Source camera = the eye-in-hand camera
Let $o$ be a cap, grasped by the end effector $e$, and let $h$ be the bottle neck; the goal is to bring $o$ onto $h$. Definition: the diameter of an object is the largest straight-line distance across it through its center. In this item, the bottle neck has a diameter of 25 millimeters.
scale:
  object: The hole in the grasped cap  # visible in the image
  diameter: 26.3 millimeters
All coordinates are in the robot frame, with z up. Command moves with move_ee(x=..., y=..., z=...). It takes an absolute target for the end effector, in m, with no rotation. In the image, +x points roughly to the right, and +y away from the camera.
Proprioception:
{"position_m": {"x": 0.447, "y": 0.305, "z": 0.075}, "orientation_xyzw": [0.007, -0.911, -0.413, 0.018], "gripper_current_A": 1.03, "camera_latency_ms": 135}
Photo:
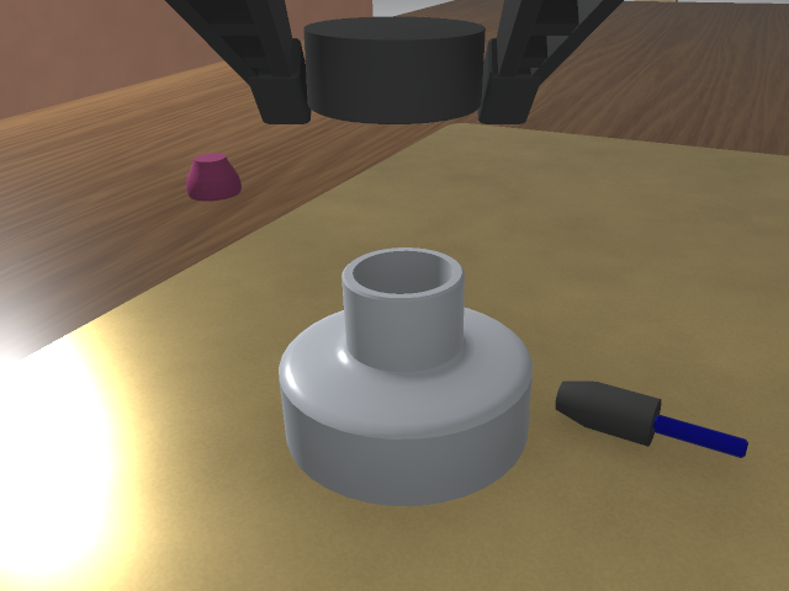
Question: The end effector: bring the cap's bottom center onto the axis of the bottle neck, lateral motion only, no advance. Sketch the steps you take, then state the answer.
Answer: Now at {"x": 0.447, "y": 0.305, "z": 0.075}
Move by {"x": 0.001, "y": 0.001, "z": 0.000}
x: 0.447 + 0.001 = 0.448
y: 0.305 + 0.001 = 0.306
z: 0.075 + 0.000 = 0.075
Final answer: move_ee(x=0.448, y=0.306, z=0.075)

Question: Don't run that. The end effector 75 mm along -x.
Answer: move_ee(x=0.372, y=0.305, z=0.075)
